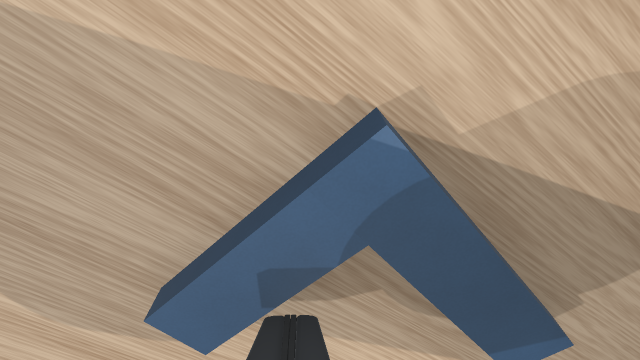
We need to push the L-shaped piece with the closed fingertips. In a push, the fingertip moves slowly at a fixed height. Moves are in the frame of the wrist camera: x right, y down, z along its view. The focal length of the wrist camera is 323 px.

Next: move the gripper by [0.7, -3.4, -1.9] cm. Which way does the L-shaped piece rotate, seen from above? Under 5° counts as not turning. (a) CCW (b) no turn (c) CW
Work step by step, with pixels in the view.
The push goes from [291, 320] to [307, 233].
In the view, it goes mostly up.
The center of mass is at [374, 266]. Projected to the push's height, it's at [375, 270].
The push's line passes left of the center of mass.
Pushing up, left of the center of mass, turns it clockwise.
Answer: c
